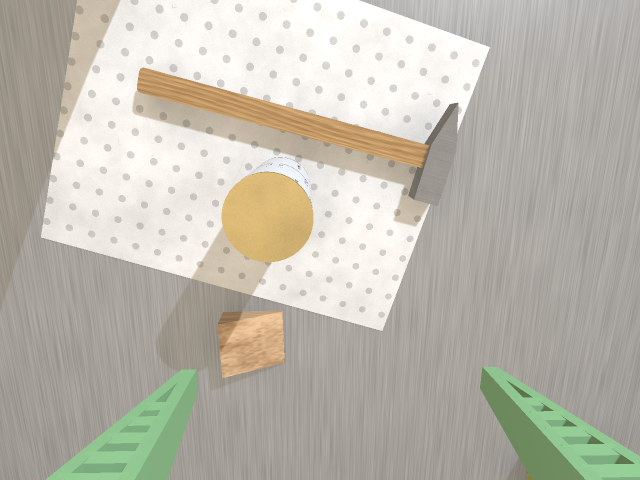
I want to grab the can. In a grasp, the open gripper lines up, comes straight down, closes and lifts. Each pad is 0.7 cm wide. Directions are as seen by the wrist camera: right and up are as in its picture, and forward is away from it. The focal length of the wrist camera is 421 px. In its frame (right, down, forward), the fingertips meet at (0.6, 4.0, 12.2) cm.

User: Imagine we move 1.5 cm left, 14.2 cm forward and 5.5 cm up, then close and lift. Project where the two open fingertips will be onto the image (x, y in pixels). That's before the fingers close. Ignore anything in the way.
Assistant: (239, 215) and (370, 215)

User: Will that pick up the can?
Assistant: No.

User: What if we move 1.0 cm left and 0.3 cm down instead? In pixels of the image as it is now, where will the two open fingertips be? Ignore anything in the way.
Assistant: (161, 392) and (444, 389)

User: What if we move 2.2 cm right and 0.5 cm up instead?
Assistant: (273, 363) and (555, 360)

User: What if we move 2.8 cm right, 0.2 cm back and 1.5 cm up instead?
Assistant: (295, 327) and (581, 325)

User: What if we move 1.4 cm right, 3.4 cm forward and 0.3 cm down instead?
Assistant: (263, 357) and (484, 355)
